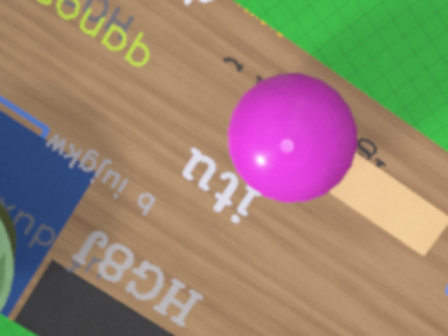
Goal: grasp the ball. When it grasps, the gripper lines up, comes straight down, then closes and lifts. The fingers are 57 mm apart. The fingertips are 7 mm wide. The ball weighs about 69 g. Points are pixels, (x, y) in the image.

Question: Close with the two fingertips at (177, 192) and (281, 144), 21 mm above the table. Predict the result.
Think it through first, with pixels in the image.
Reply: Way in: a finger hits the ball at (274, 152).
Answer: A finger hits the ball on the way in.
